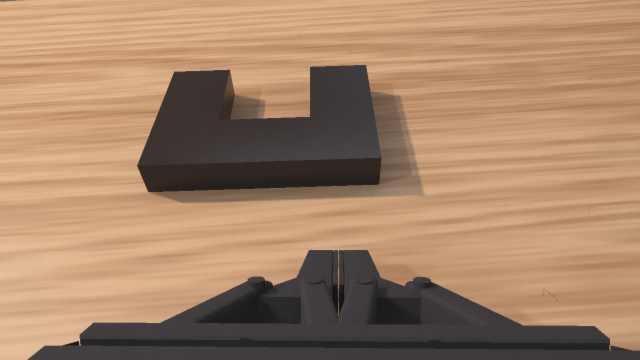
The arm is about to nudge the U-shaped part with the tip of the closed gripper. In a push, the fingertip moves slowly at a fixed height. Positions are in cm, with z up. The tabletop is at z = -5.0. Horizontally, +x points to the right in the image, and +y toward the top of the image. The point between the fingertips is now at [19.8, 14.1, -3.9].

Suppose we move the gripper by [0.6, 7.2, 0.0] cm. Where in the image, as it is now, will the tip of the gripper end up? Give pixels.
[347, 130]

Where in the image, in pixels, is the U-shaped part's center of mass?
[266, 129]

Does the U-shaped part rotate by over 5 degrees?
Yes.

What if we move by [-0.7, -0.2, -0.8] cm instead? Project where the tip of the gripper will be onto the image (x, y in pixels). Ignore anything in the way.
[319, 281]

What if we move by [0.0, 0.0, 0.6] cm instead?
[338, 253]

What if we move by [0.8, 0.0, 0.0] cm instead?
[362, 263]
